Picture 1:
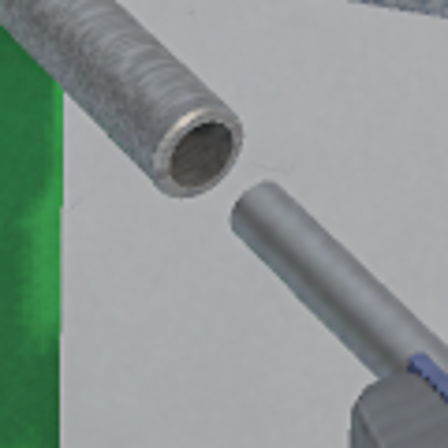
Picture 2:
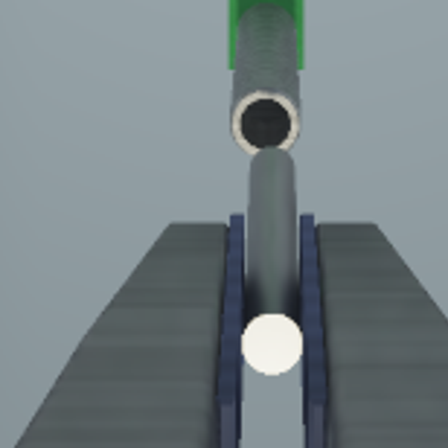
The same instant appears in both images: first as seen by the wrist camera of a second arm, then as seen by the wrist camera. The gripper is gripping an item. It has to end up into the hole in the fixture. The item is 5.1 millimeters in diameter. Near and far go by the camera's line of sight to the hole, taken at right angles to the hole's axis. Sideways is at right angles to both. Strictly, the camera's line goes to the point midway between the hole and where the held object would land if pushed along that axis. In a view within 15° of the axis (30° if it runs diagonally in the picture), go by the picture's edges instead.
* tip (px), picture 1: (257, 209)
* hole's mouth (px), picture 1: (201, 154)
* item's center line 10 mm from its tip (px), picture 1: (332, 283)
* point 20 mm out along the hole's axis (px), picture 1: (345, 297)
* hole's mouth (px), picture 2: (265, 124)
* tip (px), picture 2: (272, 169)
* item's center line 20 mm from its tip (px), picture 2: (272, 264)
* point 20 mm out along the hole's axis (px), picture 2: (264, 204)
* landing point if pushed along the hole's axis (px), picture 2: (272, 133)
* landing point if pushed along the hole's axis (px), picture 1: (193, 146)
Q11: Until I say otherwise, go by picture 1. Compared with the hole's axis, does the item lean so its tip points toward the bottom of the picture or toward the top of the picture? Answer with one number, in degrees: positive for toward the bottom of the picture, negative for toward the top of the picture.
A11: 0
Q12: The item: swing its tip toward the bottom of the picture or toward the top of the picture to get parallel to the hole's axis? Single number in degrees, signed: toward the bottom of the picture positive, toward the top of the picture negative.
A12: 0
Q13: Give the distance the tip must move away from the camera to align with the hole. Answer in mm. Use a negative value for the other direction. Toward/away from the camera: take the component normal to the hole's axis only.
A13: 1.4
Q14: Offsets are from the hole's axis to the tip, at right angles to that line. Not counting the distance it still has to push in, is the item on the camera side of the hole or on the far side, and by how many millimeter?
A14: On the camera side, 1.4 mm.
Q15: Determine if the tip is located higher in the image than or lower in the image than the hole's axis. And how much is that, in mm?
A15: 0.0 mm
